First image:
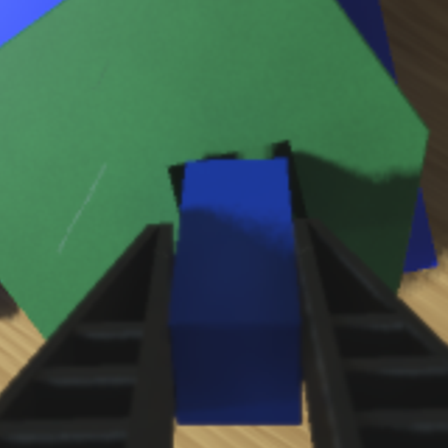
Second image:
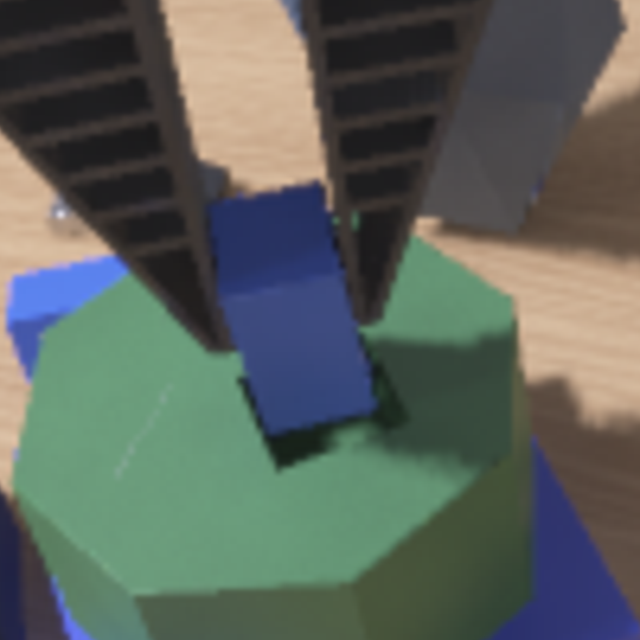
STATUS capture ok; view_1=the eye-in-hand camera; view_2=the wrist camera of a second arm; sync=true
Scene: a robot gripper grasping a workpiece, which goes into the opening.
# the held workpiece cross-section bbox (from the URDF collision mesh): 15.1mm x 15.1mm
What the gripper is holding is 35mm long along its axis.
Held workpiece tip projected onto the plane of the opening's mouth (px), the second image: [315, 386]
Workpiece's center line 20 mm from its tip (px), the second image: [290, 300]
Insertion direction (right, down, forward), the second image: [0.04, 0.60, 0.80]

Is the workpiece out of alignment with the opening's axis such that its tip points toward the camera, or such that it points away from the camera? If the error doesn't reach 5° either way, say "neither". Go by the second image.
Away
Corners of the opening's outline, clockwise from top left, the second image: [235, 377], [365, 330], [412, 422], [276, 472]
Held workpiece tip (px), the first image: [238, 200]
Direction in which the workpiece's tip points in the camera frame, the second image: [0.00, 0.40, 0.92]
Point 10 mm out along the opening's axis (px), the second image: [309, 348]
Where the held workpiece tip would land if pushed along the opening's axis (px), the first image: [238, 195]
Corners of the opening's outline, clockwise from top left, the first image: [166, 166], [289, 139], [317, 257], [196, 282]
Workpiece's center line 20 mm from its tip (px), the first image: [237, 290]

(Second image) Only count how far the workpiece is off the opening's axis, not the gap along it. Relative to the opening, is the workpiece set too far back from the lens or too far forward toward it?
Too far back from the lens, 3 mm.

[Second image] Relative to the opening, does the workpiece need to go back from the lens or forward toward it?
Forward toward the lens, 3 mm.
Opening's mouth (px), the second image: [322, 399]
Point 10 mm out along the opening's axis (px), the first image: [242, 239]

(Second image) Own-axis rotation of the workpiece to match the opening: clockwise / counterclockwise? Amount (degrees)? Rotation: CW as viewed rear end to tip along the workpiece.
11° counterclockwise

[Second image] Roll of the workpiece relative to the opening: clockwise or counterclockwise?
Clockwise
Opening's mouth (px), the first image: [242, 212]
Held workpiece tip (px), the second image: [313, 376]
